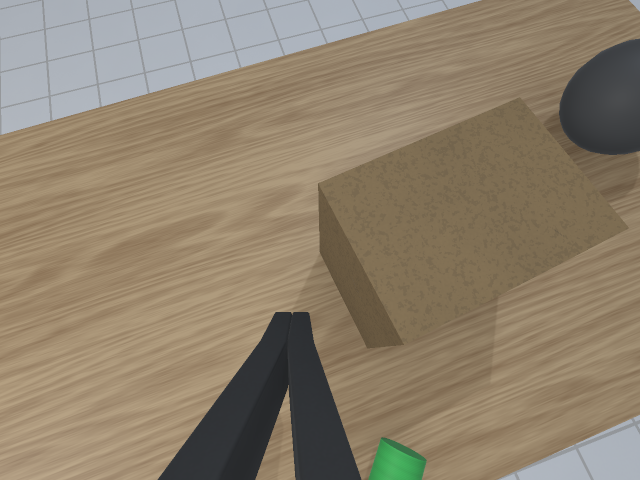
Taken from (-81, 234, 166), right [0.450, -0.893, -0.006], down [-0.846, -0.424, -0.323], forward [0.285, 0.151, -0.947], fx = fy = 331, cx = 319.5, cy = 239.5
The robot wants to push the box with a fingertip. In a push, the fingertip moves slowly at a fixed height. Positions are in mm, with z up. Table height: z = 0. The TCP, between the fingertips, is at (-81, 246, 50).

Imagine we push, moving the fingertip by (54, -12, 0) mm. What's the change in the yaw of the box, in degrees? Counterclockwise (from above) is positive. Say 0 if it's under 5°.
-18

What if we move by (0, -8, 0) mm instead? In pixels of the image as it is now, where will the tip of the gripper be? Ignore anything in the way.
(312, 345)

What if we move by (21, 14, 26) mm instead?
(276, 240)

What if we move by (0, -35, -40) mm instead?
(370, 376)

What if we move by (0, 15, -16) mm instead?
(261, 318)
